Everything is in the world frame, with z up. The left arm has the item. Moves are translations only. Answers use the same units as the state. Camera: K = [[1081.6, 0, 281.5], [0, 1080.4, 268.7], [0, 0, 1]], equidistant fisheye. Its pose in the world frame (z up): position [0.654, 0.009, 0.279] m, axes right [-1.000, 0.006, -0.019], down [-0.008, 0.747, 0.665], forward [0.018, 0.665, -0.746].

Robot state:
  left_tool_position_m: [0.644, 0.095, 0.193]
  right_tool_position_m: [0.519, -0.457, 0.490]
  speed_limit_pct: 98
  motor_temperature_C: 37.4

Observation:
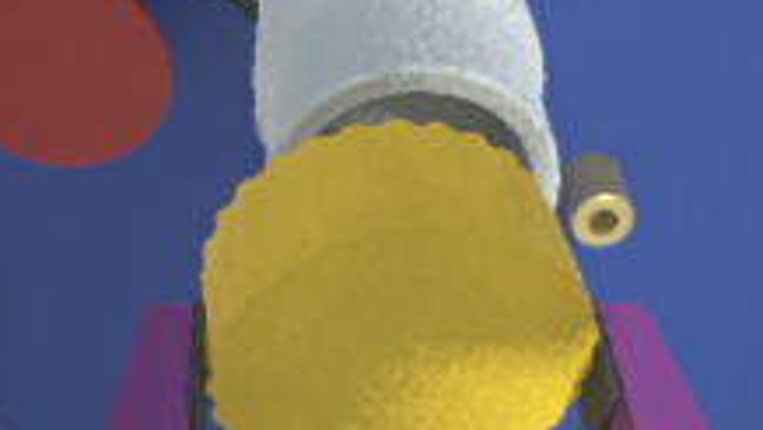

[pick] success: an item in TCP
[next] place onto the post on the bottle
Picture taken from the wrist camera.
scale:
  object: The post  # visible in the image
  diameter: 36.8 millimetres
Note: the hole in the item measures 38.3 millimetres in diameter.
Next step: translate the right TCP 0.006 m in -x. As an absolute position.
[0.513, -0.457, 0.490]
